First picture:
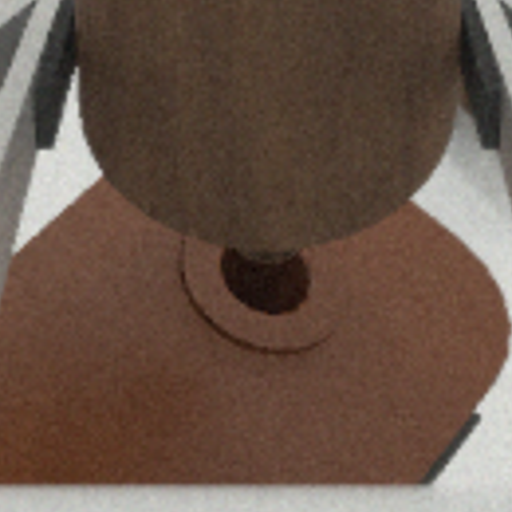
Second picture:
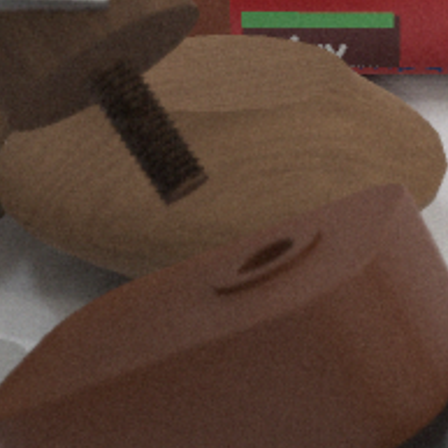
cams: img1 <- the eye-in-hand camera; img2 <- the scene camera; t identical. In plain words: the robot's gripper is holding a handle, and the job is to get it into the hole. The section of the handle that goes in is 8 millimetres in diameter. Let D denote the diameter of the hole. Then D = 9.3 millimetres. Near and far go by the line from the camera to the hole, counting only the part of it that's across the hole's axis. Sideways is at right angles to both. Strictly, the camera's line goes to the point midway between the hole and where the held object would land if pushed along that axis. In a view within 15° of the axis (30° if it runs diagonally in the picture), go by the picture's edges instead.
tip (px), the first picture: (267, 228)
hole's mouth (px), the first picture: (266, 271)
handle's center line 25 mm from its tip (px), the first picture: (267, 60)
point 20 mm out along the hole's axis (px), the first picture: (338, 152)
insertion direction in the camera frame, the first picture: [-0.32, 0.63, 0.70]
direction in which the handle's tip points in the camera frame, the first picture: [0.00, 0.64, 0.77]
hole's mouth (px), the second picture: (264, 255)
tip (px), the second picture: (187, 191)
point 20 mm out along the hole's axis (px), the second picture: (197, 133)
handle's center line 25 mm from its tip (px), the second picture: (90, 46)
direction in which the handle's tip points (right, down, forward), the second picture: [0.56, 0.83, -0.03]
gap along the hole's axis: 13 mm
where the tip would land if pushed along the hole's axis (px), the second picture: (230, 267)
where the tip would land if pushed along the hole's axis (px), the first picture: (224, 302)
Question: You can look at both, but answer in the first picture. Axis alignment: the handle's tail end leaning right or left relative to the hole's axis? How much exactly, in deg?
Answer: left, 16 degrees
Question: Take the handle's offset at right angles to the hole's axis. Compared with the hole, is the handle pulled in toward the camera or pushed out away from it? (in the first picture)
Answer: Pulled in
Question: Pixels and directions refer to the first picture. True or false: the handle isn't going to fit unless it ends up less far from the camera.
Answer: False
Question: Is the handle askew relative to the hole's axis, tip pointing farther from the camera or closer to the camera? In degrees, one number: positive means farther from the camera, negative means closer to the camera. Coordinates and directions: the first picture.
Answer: 11
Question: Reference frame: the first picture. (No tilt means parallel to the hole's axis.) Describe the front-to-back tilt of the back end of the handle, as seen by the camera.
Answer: Leaning toward the camera
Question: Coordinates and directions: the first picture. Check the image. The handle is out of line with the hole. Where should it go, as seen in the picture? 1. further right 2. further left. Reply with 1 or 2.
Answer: 1
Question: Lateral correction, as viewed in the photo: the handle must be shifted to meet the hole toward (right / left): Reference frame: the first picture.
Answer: Right
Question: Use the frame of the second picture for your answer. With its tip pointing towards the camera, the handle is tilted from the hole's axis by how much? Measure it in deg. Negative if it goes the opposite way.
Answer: 18
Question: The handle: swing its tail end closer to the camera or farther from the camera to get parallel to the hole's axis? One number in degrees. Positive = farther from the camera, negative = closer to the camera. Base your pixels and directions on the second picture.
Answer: -18
